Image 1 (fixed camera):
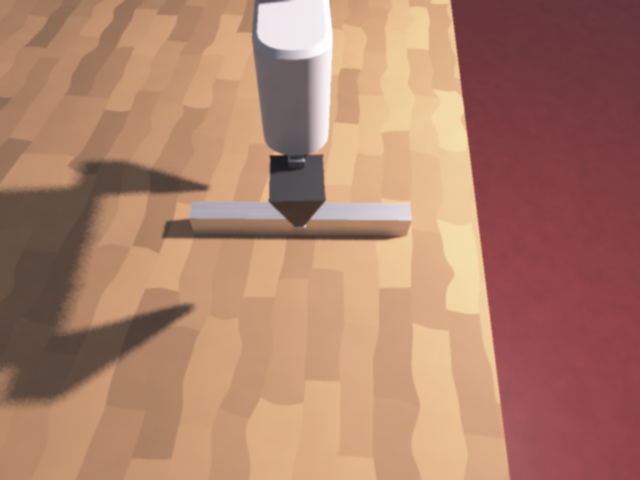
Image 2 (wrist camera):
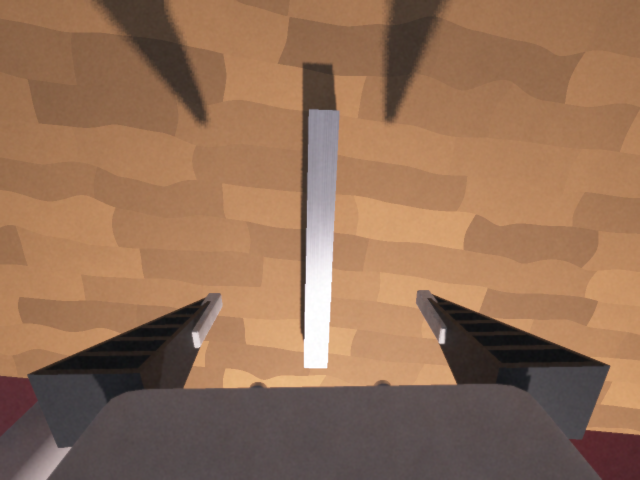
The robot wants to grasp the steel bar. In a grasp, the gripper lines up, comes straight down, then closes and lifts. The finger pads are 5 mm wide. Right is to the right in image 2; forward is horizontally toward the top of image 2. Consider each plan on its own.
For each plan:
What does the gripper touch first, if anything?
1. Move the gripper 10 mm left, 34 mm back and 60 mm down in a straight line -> Nothing
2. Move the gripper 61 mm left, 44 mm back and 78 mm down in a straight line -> The steel bar
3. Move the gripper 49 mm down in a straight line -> Nothing
